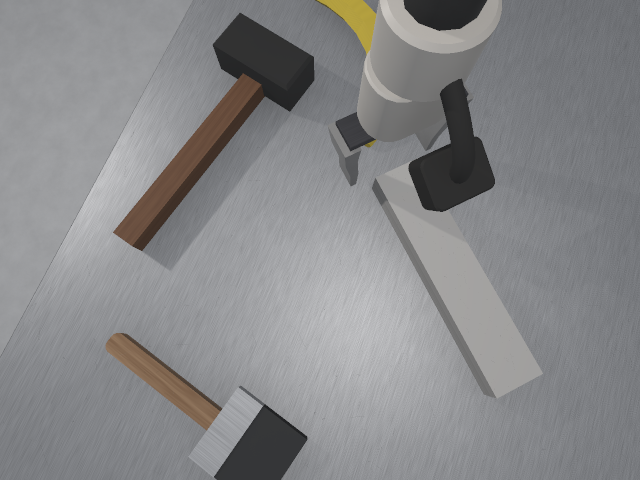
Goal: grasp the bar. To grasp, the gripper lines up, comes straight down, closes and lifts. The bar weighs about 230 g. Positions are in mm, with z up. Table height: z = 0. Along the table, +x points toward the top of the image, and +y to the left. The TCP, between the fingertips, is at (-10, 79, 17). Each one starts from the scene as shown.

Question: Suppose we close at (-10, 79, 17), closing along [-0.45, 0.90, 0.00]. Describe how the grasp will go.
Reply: The fingers miss it, and close on air.

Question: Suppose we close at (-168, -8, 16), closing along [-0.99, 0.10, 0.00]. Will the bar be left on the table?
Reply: Yes.

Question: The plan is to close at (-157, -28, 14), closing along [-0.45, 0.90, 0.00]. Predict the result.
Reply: A finger hits the bar on the way in.

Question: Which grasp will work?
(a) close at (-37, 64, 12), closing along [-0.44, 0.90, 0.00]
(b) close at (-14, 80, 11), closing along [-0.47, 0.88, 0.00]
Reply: (a)

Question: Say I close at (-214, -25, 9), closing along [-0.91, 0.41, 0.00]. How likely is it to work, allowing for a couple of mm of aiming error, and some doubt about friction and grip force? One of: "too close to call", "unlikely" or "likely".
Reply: unlikely

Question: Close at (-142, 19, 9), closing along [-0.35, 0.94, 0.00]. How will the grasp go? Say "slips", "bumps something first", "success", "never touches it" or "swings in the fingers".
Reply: success

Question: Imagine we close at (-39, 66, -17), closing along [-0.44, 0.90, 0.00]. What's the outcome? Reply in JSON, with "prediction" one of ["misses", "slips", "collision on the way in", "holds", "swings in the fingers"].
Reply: {"prediction": "collision on the way in"}
